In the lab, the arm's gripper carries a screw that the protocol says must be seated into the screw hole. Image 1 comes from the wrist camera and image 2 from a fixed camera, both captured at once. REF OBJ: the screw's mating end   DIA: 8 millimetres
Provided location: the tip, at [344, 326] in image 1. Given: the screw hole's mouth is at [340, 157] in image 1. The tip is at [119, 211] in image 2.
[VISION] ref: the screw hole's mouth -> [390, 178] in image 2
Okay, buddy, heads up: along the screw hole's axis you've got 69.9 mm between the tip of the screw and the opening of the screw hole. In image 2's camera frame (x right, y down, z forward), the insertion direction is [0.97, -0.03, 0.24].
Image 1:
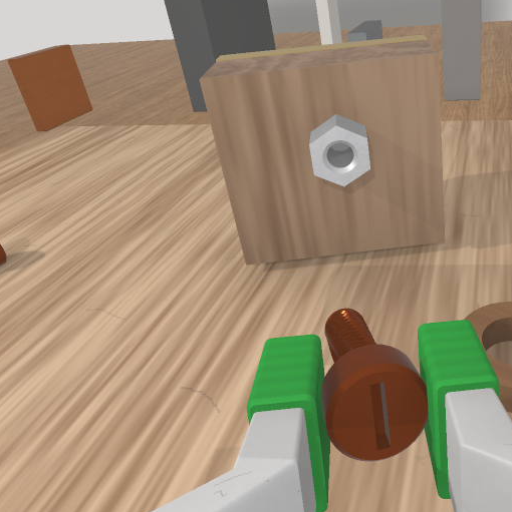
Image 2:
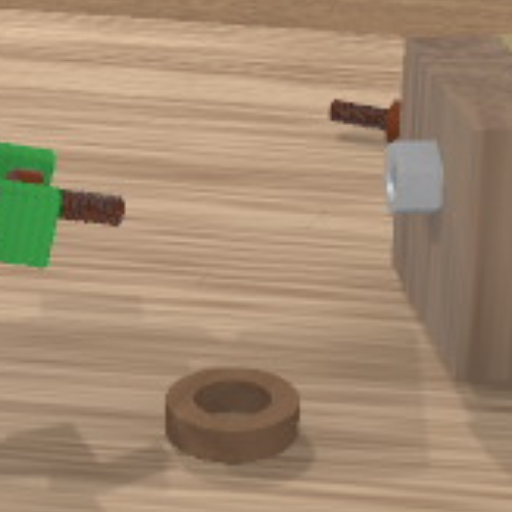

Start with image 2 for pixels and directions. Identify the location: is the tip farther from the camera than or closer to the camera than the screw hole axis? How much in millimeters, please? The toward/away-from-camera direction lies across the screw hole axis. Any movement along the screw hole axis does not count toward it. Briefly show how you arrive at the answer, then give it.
Image 2: tip at [119, 211], screw hole at [390, 178]
Image 1: tip at [344, 326], screw hole at [340, 157]
Let g be the gap along the axis, d the offset away from image 2's camera, and s the offset downward in image 2
s ≈ 5.8 mm
In image 2 it looks 68.8 mm out along the axis: 0.97 g + 0.22 d = 68.8
In image 1 it looks 0.2 mm across the axis (right is positive): -0.88 d + 0.48 s = 0.2
Solving: g = 70.3 mm, d = 2.9 mm
Answer: 2.9 mm farther

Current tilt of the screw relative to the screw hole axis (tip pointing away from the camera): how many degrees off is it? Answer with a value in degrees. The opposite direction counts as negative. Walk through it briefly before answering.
If it were straight, the screw would be seen about 85° from end-on
It's seen about 69° from end-on
Its rear end leans 85 - 69 = 16° closer to the camera, so its tip points farther from the camera
Answer: 16

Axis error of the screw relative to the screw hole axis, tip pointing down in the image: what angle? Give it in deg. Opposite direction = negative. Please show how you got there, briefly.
Tip at [119, 211]
10 mm back along its center line: [81, 206]
If it were straight, that would be at [79, 212]
The difference has a component of 6.1 px up in the image
At about 3.97 px/mm, that's 6.1 / 3.97 = 1.5 mm
Its rear end leans asin(1.5 / 10) = 9° that way, so its tip points down in the image
Answer: 9

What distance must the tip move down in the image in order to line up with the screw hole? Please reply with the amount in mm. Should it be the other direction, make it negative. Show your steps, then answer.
Tip at [119, 211], screw hole at [390, 178]
Gap along the axis ≈ 69.9 mm
Pushed straight in, it lands at [389, 201]
Its miss has a component of 22.2 px down in the image
Scale that way ≈ 3.81 px/mm
Offset = 22.2 / 3.81 = 5.8 mm
Answer: -5.8

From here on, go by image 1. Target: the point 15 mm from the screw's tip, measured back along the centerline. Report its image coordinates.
[360, 365]

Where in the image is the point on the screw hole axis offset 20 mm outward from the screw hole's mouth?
[340, 184]

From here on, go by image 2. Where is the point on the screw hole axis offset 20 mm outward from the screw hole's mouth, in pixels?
[315, 181]

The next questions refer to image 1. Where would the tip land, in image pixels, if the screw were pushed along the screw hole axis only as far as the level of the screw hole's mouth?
[341, 176]
